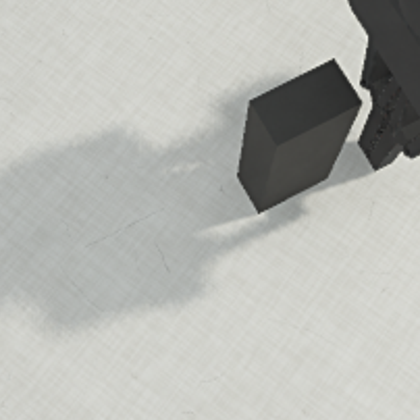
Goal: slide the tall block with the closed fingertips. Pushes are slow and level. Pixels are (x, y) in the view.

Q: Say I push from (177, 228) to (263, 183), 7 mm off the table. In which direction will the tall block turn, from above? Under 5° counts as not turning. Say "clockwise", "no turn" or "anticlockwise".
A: no turn
